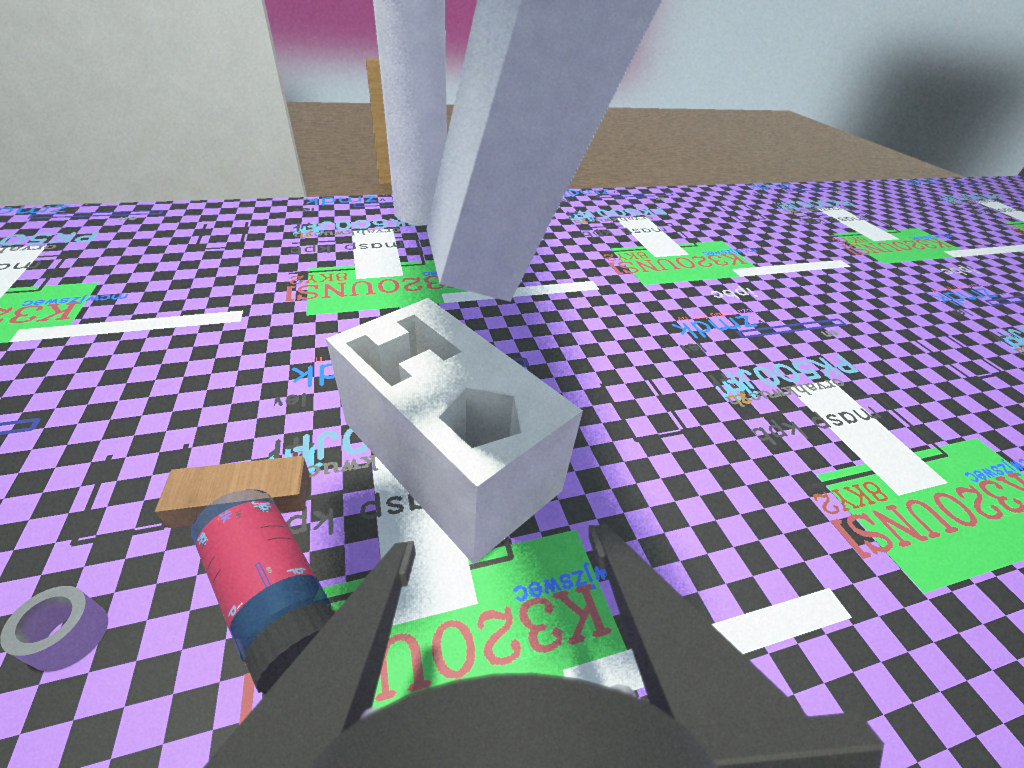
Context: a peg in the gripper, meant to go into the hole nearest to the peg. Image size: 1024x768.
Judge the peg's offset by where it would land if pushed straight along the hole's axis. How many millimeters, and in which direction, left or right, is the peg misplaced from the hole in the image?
4 mm, left

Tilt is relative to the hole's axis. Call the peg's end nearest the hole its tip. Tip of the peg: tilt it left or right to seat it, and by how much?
Right by 13.8°

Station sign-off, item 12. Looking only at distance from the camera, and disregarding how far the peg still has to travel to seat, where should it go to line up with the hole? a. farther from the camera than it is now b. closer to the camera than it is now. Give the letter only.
a

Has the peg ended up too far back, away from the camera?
No

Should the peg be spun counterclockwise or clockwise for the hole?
Counterclockwise

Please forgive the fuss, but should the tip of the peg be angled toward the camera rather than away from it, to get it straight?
Yes
